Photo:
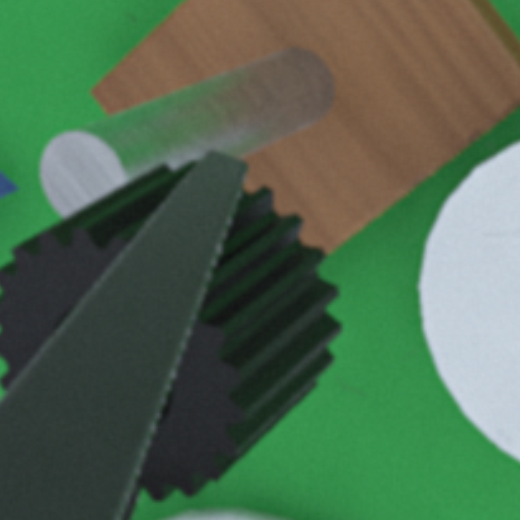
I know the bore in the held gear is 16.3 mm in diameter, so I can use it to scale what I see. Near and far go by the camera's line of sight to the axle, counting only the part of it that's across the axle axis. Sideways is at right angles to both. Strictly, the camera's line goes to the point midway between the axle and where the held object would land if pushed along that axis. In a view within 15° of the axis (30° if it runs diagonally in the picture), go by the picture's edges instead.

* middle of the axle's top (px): [83, 180]
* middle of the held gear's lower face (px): [220, 288]
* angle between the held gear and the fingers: 21 deg
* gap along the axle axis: 8.0 mm
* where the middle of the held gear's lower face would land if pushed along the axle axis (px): [253, 267]

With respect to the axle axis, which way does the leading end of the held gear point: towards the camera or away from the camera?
towards

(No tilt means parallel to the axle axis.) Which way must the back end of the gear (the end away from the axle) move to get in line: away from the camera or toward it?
Toward it

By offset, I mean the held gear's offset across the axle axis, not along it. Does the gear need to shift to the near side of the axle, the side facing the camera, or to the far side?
far

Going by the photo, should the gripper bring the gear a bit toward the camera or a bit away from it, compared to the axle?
A bit away from the camera, 17.0 mm.

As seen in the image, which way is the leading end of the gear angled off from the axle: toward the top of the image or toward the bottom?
top

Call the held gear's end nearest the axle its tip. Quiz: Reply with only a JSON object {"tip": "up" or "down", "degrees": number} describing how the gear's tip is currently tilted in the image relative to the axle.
{"tip": "up", "degrees": 3}
